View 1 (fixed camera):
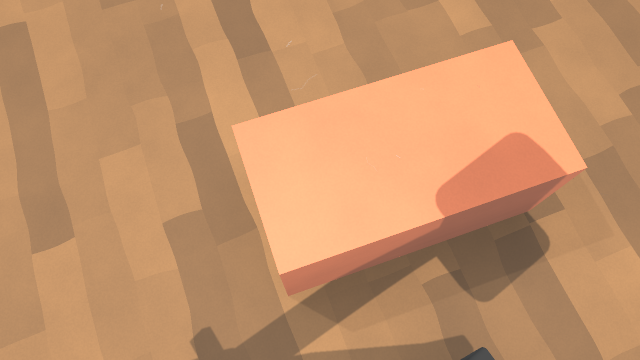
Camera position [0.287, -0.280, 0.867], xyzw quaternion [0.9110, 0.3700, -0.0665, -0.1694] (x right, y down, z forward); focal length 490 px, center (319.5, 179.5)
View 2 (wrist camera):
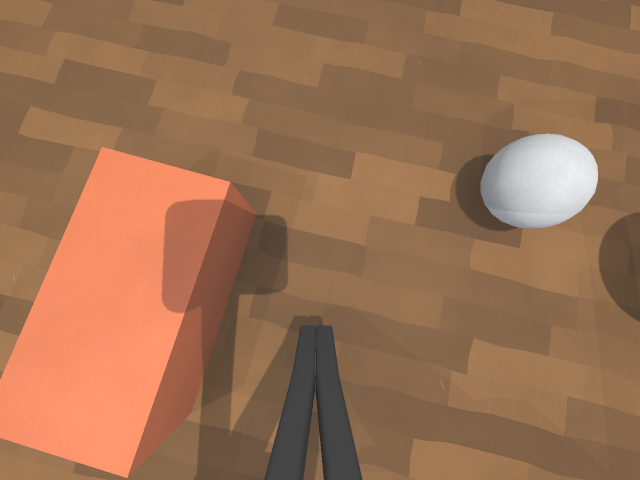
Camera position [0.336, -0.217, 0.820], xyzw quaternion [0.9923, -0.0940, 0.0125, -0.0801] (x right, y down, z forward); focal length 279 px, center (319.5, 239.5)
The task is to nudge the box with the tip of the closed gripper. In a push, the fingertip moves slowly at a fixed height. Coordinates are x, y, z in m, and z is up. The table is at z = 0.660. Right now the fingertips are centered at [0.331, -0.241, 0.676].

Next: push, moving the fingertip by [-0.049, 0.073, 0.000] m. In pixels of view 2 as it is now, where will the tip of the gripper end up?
[198, 214]

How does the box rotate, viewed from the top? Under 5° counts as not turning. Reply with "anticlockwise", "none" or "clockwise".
anticlockwise
